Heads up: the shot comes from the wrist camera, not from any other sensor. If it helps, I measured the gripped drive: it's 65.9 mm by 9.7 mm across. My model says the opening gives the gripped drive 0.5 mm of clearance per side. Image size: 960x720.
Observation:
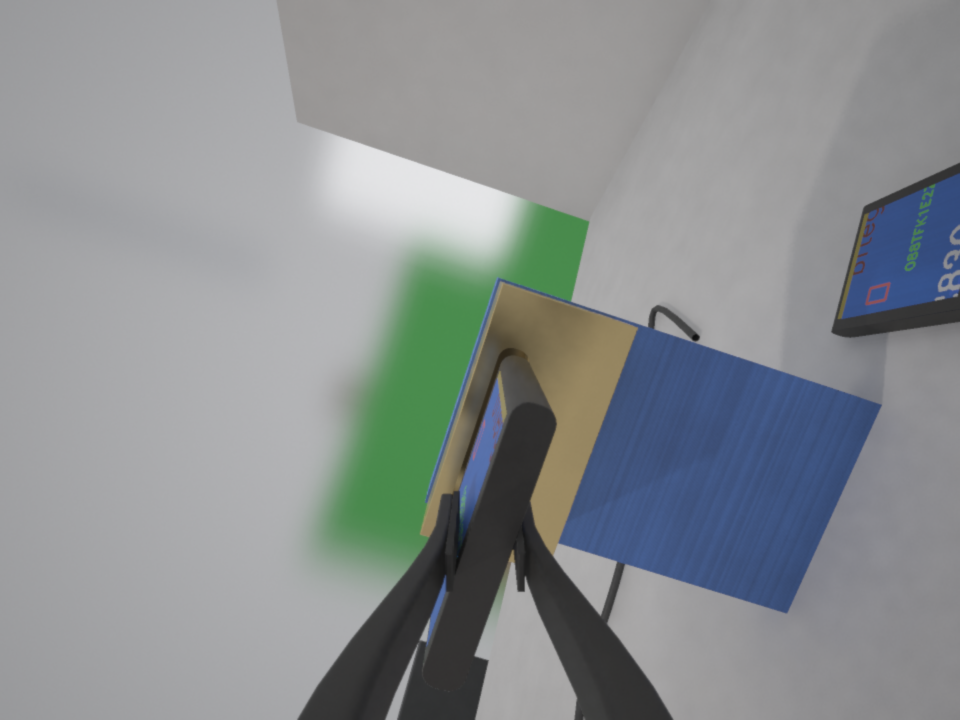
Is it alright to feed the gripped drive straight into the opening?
Yes. It's lined up and straight, so push it straight in.

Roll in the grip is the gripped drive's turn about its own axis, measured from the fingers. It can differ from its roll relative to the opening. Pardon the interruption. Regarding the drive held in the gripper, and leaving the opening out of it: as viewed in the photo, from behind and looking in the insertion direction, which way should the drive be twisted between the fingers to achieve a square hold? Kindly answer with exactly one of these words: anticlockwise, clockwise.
anticlockwise

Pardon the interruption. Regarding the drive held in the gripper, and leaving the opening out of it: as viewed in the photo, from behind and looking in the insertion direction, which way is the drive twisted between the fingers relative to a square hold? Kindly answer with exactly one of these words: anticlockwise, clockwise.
clockwise
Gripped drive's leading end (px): (486, 455)
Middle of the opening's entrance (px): (486, 441)
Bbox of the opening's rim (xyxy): [445, 348, 528, 530]
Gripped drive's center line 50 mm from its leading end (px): (486, 531)
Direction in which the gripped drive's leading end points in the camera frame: [0.00, -0.16, 0.99]
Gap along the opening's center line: 14.8 mm
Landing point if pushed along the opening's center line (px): (485, 441)
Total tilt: 0°
